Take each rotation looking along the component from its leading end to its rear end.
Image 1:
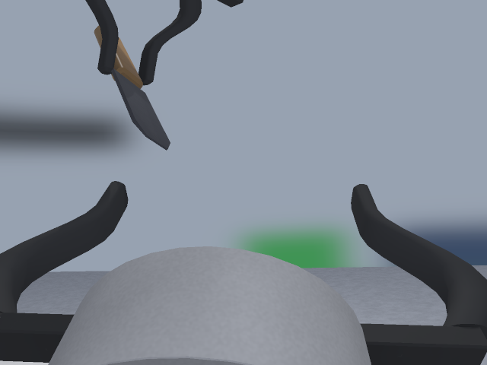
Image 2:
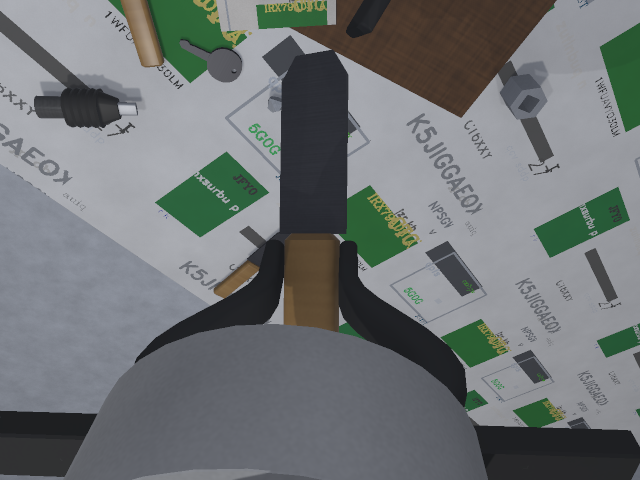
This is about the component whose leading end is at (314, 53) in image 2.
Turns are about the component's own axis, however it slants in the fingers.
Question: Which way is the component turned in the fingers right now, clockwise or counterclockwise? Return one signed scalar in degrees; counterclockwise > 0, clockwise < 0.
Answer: -21.6
